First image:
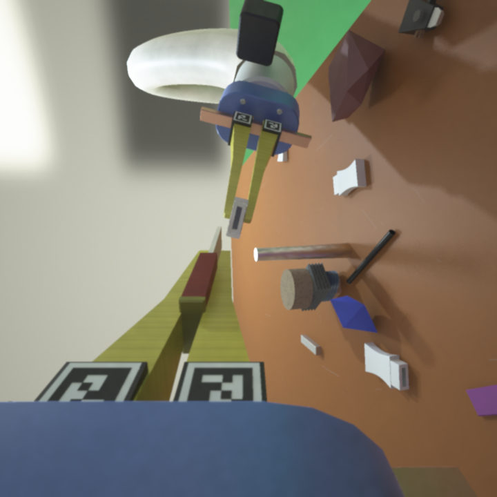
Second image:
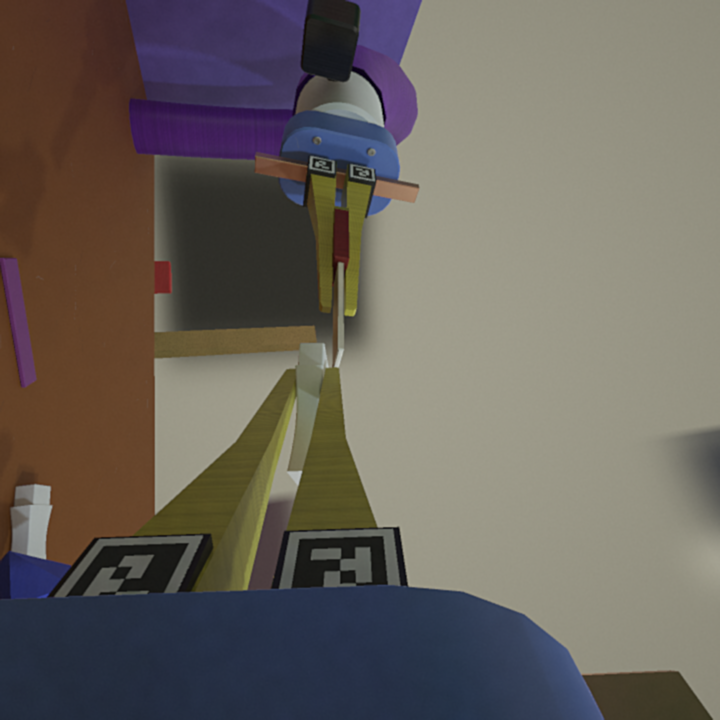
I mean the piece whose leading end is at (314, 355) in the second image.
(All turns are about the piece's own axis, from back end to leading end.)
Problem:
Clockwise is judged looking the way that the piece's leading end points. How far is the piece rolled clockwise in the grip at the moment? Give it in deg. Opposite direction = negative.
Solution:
0
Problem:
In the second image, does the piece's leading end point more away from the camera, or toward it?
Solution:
away
